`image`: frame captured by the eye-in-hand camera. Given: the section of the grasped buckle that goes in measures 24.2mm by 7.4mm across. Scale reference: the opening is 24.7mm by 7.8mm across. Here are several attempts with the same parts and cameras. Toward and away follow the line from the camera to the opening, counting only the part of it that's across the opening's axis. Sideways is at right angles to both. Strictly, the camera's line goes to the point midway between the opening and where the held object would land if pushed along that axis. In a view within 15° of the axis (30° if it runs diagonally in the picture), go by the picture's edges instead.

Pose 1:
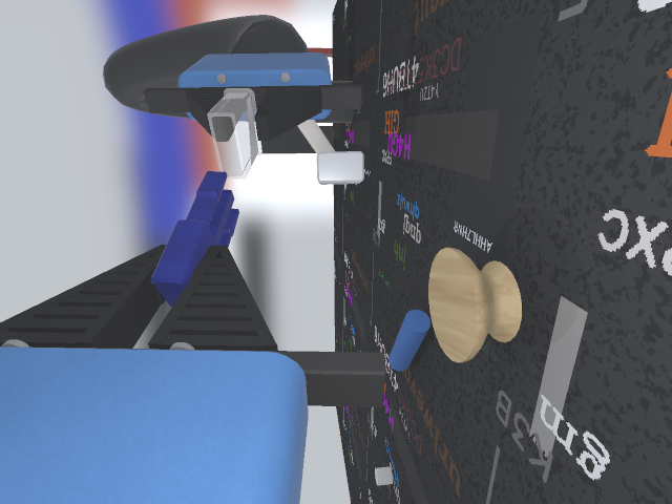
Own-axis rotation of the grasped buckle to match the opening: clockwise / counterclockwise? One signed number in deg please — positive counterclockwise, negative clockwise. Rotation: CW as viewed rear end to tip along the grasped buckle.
0
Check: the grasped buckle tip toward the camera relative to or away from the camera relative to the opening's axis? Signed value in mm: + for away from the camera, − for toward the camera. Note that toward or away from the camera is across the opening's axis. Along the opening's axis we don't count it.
10.8
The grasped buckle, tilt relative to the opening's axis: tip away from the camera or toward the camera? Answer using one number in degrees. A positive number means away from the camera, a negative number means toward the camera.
-13
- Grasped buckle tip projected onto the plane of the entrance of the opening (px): [232, 178]

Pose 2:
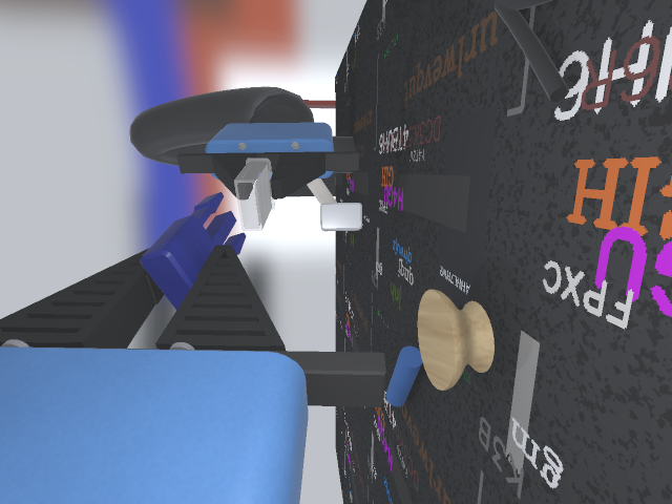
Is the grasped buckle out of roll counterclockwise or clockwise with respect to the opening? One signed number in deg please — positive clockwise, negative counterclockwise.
-19
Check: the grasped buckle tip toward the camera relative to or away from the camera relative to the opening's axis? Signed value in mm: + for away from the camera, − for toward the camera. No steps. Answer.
-5.0
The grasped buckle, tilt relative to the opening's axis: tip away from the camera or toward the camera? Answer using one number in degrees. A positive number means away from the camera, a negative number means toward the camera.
0
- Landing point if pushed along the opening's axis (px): [243, 192]

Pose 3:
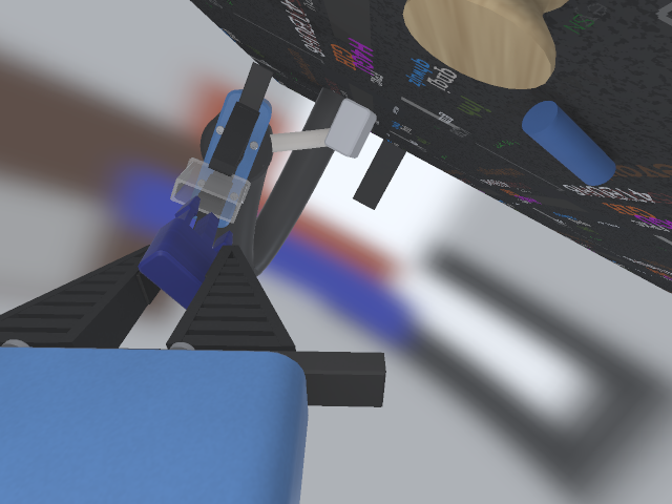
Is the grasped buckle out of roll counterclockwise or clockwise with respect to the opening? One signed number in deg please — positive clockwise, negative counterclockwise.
31
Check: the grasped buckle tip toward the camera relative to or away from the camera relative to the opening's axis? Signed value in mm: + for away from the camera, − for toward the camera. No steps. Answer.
3.9
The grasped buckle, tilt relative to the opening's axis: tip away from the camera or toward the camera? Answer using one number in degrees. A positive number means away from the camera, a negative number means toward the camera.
0
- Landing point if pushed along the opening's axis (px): [211, 213]
